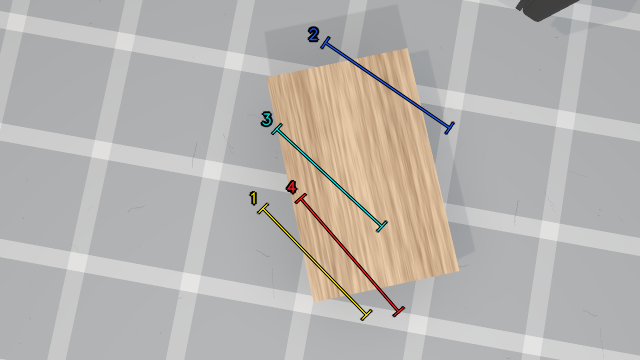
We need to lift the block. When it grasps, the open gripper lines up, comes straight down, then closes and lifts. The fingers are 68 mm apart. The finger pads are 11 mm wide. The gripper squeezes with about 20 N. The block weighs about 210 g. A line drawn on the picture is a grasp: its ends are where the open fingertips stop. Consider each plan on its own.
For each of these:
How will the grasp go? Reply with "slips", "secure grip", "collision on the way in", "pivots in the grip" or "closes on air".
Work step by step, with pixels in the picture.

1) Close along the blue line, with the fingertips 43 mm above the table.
Open fingertips: [325, 42] and [449, 128]
Way in: clear.
The fingers overlap it by 13 mm from their tips.
They meet a corner or a slope.
That's too steep for friction to hold.
Answer: slips

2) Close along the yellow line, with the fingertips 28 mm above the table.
Open fingertips: [262, 208] and [366, 315]
Way in: clear.
The fingers overlap it by 28 mm from their tips.
They meet a corner or a slope.
That's too steep for friction to hold.
Answer: slips
